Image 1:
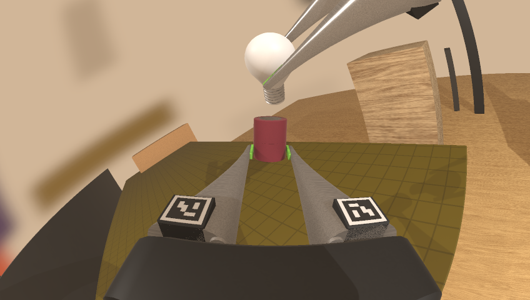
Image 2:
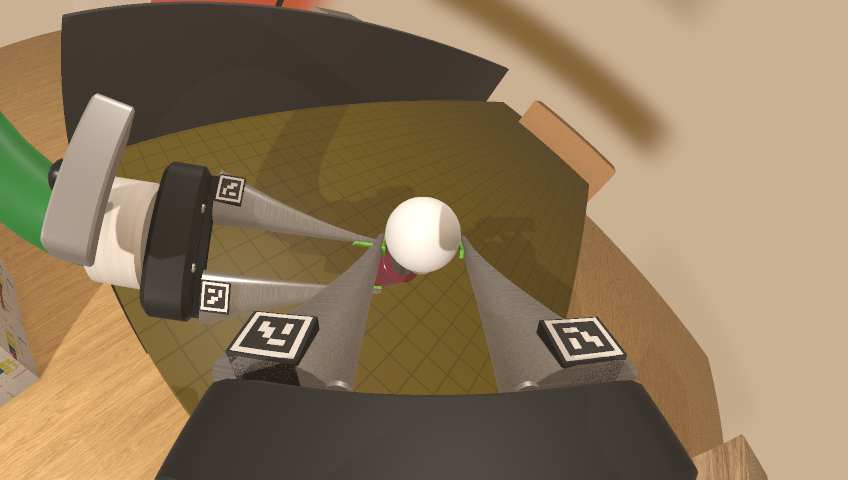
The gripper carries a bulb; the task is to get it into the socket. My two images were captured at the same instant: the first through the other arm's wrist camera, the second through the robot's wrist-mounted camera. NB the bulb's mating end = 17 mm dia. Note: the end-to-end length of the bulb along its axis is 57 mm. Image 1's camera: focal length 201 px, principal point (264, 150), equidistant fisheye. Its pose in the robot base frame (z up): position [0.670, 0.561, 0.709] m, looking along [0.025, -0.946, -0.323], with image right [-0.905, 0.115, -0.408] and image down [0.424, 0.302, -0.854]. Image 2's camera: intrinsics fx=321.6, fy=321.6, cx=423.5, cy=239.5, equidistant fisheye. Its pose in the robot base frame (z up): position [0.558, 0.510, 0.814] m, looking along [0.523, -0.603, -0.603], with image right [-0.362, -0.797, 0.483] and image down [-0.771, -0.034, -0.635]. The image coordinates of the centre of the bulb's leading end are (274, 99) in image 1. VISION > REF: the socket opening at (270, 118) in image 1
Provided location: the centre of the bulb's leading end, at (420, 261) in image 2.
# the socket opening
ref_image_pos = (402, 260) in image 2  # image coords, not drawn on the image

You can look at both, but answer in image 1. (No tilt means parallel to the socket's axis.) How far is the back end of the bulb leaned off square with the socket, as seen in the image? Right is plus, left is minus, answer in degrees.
-6.0°
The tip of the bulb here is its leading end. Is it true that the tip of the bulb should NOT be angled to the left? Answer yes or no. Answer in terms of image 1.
no
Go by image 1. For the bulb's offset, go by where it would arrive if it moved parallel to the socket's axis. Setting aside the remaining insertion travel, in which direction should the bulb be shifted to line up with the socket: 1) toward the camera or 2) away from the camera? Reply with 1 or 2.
1
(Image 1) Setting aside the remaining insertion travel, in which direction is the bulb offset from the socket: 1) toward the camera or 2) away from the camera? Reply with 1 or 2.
2
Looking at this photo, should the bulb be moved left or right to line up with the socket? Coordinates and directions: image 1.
It should be moved left.
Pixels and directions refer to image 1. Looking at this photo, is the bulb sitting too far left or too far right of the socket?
It's sitting too far right.
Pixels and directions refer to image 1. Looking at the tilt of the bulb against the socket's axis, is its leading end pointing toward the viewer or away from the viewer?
away
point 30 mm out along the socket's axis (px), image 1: (271, 82)
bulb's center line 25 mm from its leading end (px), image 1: (272, 73)
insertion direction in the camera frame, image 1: [-0.02, 0.95, 0.30]
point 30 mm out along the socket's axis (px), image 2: (430, 250)
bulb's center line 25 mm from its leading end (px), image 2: (422, 245)
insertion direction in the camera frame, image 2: [-0.59, 0.25, 0.77]
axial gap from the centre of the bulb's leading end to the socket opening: 15.7 mm
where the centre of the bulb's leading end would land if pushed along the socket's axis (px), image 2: (406, 266)
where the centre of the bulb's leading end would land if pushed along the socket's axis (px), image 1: (274, 117)
